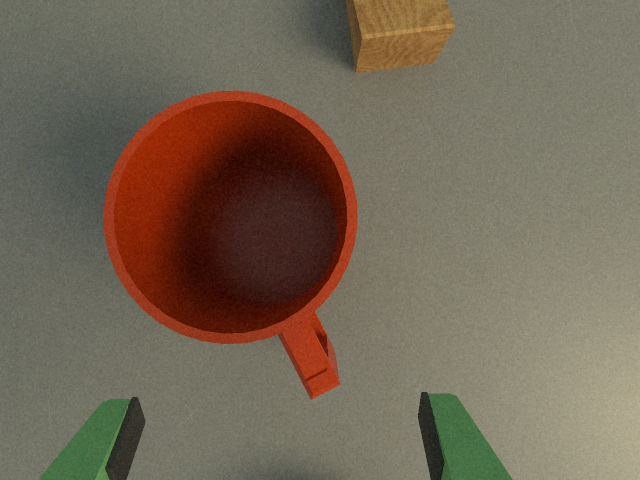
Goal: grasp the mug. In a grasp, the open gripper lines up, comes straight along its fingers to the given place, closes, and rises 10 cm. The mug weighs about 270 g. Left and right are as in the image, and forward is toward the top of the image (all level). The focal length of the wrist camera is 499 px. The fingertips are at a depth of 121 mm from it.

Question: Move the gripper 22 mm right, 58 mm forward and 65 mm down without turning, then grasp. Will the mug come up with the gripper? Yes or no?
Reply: Yes

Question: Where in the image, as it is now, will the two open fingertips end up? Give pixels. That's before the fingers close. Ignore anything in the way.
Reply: (264, 201) and (442, 198)

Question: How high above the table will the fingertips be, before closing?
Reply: 85 mm

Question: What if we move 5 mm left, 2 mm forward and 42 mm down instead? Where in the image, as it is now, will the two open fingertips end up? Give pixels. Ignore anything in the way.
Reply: (173, 362) and (379, 359)

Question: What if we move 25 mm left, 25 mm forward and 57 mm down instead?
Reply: (128, 289) and (315, 285)

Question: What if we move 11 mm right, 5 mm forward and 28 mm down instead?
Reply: (211, 361) and (435, 357)

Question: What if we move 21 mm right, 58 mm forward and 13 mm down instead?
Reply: (240, 179) and (485, 175)

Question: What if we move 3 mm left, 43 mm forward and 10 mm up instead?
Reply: (116, 227) and (413, 222)

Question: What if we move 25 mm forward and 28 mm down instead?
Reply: (176, 295) and (399, 291)
